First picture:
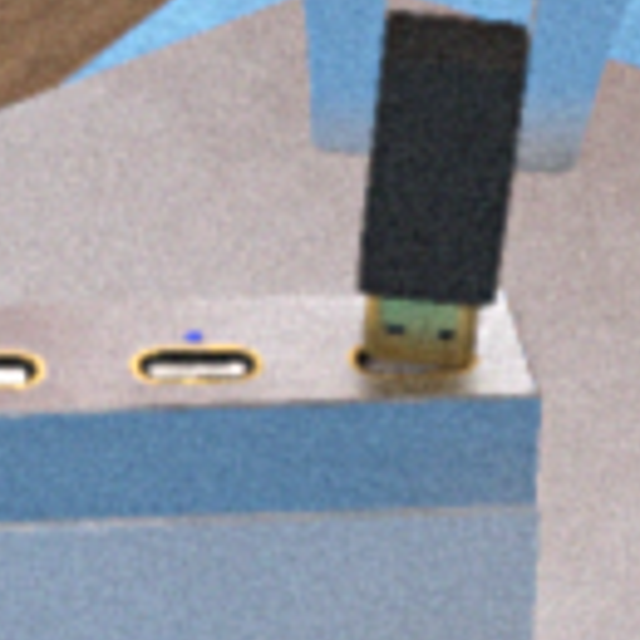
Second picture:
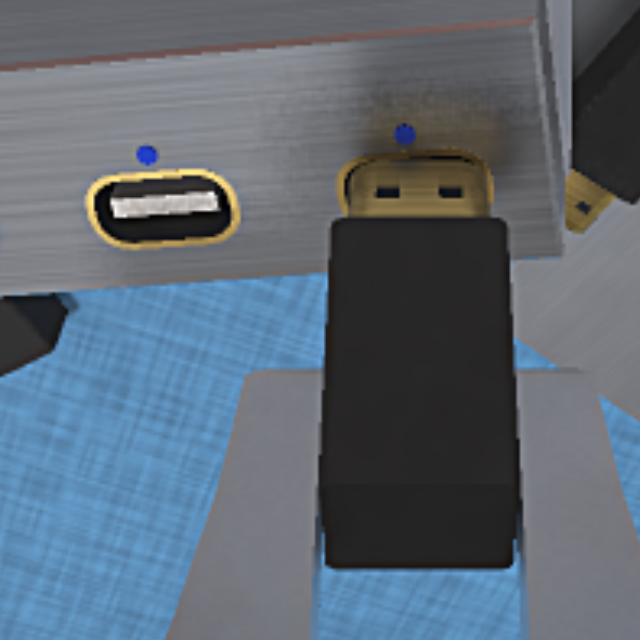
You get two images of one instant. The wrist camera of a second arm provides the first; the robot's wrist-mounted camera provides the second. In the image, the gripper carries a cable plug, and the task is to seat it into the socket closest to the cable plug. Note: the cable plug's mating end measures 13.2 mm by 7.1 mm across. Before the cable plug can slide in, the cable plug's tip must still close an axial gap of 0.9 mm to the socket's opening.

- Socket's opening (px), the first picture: [413, 358]
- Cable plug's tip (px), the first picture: [417, 347]
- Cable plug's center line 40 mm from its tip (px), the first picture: [455, 44]
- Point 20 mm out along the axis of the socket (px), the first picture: [418, 200]
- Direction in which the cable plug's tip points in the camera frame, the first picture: [-0.07, 0.82, 0.56]
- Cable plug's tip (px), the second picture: [419, 187]
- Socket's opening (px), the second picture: [414, 190]
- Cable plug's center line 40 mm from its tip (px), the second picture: [419, 522]
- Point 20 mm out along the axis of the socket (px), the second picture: [397, 320]
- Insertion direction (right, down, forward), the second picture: [0.07, -0.61, 0.79]
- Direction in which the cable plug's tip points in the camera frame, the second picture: [0.00, -0.71, 0.71]
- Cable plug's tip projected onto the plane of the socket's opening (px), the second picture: [419, 182]
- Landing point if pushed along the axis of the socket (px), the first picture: [417, 354]
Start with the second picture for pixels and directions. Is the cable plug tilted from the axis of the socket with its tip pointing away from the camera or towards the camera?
Towards
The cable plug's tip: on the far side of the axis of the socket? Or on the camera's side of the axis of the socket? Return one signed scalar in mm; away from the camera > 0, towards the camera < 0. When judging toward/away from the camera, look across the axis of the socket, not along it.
-1.0
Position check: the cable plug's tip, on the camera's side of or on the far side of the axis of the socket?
Camera's side
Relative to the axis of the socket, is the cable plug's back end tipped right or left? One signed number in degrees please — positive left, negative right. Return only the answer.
-5
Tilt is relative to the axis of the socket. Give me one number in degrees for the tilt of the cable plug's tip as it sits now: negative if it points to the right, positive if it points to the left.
+5°
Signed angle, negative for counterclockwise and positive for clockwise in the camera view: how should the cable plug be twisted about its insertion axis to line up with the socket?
-8°
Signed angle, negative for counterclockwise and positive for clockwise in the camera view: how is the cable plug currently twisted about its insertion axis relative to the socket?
8°
